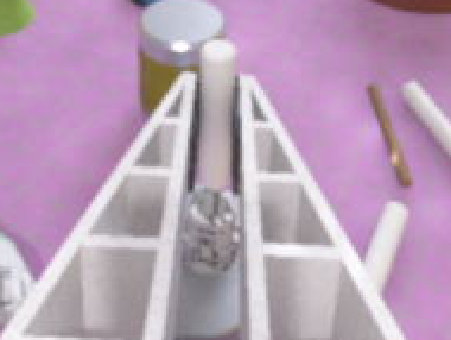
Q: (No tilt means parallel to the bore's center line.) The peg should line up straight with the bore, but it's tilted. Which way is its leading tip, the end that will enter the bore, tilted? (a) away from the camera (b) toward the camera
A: b
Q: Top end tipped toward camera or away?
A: away
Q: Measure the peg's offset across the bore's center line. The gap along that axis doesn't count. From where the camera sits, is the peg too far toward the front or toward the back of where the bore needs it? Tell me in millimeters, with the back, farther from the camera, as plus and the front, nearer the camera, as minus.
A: +3.9 mm
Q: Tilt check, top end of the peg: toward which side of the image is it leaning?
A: Left
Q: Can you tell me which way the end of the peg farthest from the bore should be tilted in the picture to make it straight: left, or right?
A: Right
